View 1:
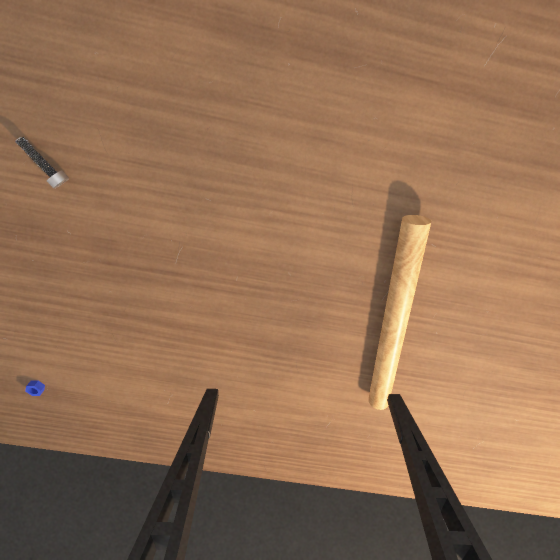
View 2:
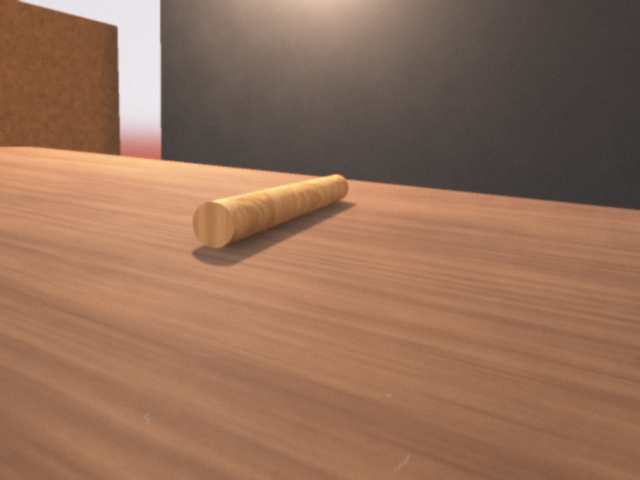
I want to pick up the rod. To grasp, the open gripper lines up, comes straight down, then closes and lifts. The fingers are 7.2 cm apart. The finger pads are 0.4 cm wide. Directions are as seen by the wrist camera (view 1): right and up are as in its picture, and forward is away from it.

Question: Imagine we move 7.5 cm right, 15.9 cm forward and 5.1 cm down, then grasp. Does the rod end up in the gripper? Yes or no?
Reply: Yes

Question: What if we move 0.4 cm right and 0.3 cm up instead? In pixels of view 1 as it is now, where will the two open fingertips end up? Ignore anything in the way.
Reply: [227, 384] and [396, 389]

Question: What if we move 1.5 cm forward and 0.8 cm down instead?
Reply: [224, 400] and [377, 404]
